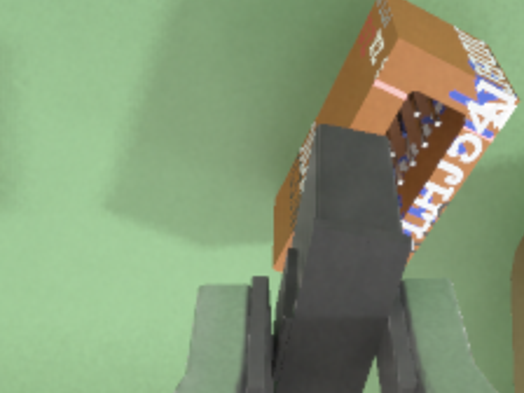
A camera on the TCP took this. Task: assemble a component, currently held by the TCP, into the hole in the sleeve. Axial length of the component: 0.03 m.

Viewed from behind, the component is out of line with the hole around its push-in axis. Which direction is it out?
Counterclockwise
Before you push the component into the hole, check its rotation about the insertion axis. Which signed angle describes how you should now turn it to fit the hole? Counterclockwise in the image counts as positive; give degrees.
-15°
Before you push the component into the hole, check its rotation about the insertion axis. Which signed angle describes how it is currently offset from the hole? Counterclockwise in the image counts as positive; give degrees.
+15°
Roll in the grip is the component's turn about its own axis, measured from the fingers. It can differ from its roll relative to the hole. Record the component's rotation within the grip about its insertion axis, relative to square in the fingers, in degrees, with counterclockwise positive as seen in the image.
-12°
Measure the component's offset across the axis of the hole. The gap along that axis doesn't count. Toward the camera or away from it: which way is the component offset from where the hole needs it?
Toward
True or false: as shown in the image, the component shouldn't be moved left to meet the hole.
True
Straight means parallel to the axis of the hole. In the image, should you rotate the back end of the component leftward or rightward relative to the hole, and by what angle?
Rightward, 2°
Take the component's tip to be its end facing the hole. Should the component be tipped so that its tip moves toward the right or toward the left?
Its tip should move toward the left.
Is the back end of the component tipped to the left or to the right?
left
